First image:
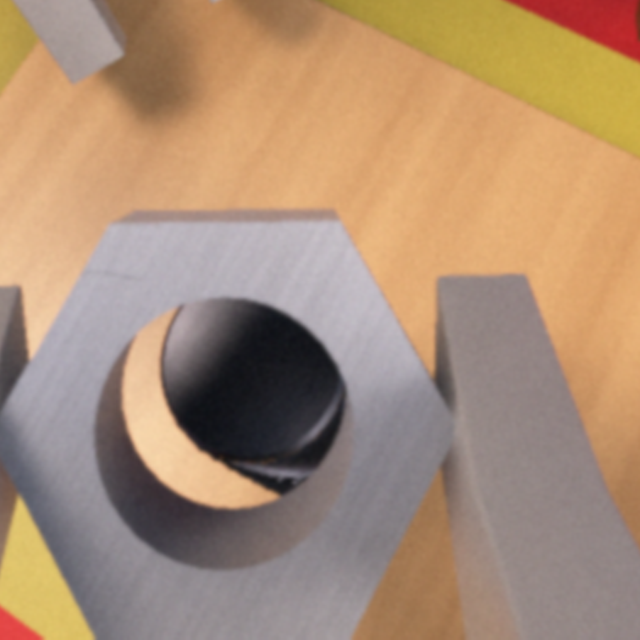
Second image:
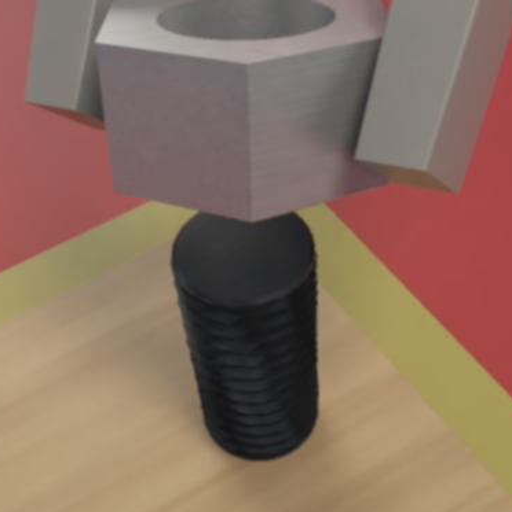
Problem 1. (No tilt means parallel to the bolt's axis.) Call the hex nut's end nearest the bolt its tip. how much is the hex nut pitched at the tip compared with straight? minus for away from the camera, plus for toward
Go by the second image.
+21°
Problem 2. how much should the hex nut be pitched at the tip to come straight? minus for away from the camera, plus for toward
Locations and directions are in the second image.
-21°
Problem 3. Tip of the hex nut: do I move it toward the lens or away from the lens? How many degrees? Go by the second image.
Away from the lens, 21°
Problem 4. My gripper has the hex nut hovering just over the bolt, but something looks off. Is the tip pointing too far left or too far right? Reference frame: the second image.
Too far left.
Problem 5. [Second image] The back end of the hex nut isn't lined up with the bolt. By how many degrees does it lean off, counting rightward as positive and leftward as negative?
+4°
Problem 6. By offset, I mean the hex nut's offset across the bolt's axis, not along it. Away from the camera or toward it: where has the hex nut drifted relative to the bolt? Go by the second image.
Away from it
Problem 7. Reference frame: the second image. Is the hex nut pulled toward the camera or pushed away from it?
pushed
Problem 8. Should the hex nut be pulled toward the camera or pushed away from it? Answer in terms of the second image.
pulled
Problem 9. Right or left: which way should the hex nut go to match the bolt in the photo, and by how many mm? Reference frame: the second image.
Left, 2 mm
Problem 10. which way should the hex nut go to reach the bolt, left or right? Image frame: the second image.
left
